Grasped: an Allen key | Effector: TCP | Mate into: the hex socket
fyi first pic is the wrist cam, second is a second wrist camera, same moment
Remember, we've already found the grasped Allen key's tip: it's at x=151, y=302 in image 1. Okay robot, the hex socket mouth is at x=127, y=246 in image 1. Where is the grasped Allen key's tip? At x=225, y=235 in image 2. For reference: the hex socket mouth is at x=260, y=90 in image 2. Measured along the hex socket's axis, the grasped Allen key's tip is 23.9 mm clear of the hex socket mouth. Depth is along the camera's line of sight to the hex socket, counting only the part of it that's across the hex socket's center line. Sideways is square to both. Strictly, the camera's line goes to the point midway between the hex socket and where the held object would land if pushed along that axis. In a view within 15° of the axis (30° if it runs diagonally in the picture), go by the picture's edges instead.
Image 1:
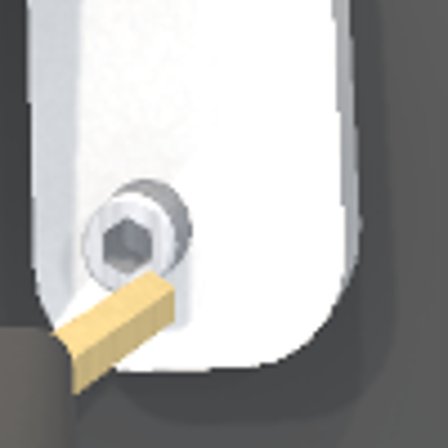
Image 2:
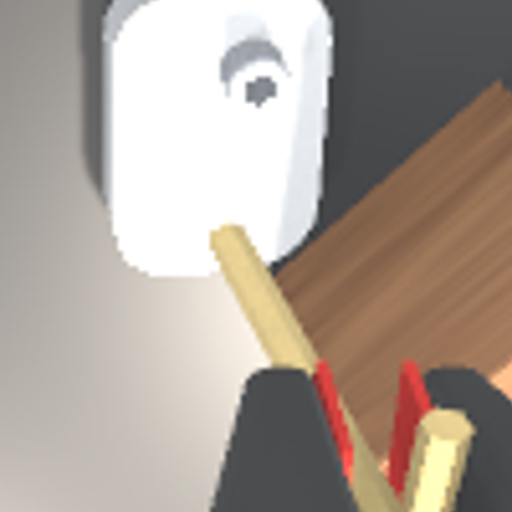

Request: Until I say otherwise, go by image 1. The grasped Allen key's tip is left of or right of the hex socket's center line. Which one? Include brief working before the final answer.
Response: Tip at x=151, y=302, hex socket at x=127, y=246
Gap along the axis ≈ 23.9 mm
Pushed straight in, it lands at x=236, y=208
Its miss has a component of 108.2 px right
Scale that way ≈ 12.27 px/mm
Offset = 108.2 / 12.27 = 8.8 mm
So: right
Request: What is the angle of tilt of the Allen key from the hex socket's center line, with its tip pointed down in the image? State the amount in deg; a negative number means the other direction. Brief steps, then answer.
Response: Tip at x=151, y=302
10 mm back along its center line: x=86, y=347
If it were straight, that would be at x=105, y=352
The difference has a component of 3.9 px up in the image
At about 17.03 px/mm, that's 3.9 / 17.03 = 0.2 mm
Its tail end leans asin(0.2 / 10) = 1° that way, so its tip points down in the image
So: +1
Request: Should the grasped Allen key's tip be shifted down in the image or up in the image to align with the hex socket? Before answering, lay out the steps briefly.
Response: Tip at x=151, y=302, hex socket at x=127, y=246
Gap along the axis ≈ 23.9 mm
Pushed straight in, it lands at x=236, y=208
Its miss has a component of 41.1 px up in the image
Scale that way ≈ 13.26 px/mm
Offset = 41.1 / 13.26 = 3.1 mm
So: down
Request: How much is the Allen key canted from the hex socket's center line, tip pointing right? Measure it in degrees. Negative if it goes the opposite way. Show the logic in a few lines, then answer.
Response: Tip at x=151, y=302
10 mm back along its center line: x=86, y=347
If it were straight, that would be at x=105, y=352
The difference has a component of 19.7 px left
At about 15.54 px/mm, that's 19.7 / 15.54 = 1.3 mm
Its tail end leans asin(1.3 / 10) = 7° that way, so its tip points right
So: +7
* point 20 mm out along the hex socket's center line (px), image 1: x=42, y=328
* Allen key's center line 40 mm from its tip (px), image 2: x=368, y=495
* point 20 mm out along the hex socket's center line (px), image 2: x=301, y=187
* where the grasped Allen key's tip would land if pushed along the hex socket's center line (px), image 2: x=183, y=117
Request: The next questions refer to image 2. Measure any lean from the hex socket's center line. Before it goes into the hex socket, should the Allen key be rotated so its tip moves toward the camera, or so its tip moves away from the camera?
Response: It should be rotated so its tip moves away from the camera.
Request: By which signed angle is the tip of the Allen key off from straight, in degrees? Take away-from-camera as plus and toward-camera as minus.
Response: -4°
